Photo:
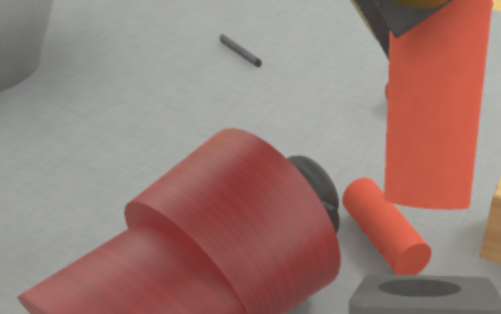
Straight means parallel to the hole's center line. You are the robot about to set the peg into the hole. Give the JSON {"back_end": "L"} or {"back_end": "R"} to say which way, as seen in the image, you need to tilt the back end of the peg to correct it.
{"back_end": "L"}
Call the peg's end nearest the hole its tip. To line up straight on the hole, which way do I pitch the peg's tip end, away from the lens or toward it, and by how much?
Toward the lens, 4°
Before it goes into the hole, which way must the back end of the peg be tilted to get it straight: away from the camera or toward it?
The back end must be tilted 4° away from the camera.
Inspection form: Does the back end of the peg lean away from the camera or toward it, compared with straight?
The back end leans 4° toward the camera.
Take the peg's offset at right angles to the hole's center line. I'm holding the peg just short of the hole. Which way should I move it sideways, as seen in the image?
Left.
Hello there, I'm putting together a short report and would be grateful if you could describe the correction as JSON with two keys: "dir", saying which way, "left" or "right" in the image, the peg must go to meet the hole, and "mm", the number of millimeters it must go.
{"dir": "left", "mm": 1.0}
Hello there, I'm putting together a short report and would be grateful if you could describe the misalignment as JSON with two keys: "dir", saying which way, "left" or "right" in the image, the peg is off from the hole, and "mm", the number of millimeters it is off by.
{"dir": "right", "mm": 1.0}
